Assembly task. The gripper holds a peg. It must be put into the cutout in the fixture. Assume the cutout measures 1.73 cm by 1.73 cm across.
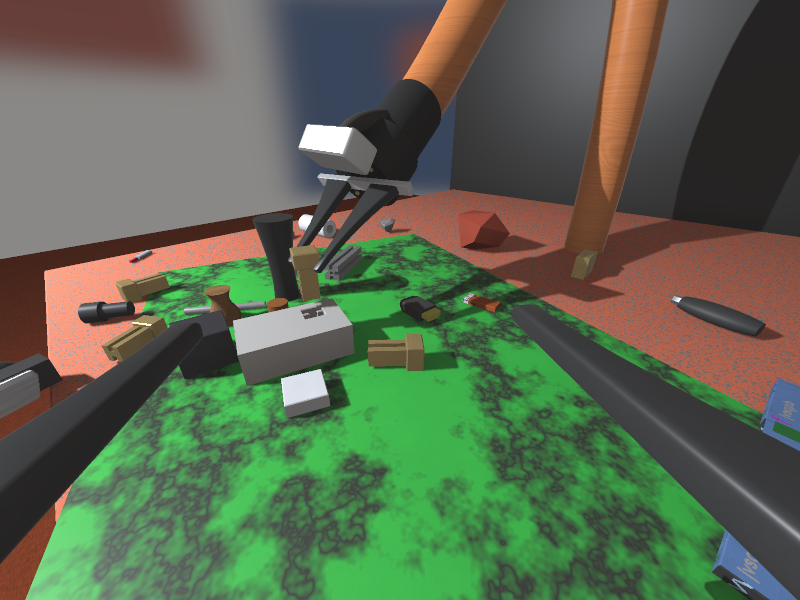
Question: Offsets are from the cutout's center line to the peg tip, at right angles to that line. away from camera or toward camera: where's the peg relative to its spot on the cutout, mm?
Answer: away from camera, 15.8 mm
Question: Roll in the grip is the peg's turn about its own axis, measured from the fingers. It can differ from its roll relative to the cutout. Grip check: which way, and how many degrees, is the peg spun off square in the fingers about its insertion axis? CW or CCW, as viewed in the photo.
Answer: CW 31°
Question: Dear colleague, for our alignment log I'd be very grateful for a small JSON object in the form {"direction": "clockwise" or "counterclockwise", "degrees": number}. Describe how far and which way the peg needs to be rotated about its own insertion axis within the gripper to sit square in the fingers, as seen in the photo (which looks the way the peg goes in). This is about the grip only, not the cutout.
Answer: {"direction": "counterclockwise", "degrees": 31}
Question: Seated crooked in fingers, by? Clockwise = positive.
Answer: +31°
